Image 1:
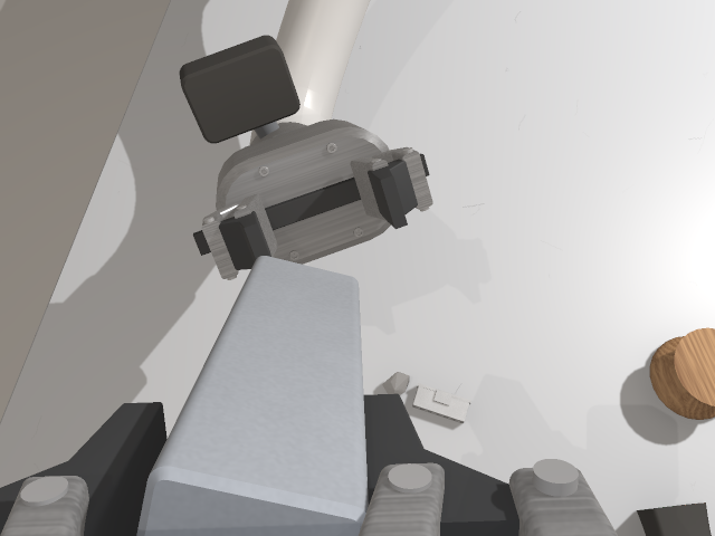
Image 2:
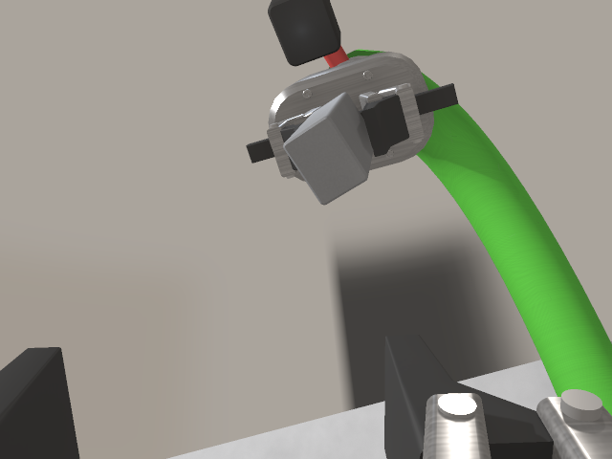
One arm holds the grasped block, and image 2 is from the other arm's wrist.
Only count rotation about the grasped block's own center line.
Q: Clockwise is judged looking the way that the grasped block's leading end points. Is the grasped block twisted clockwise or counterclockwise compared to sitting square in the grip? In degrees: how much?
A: 16.3 degrees clockwise

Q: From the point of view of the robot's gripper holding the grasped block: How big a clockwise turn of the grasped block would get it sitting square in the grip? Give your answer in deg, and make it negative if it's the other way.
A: -16.3
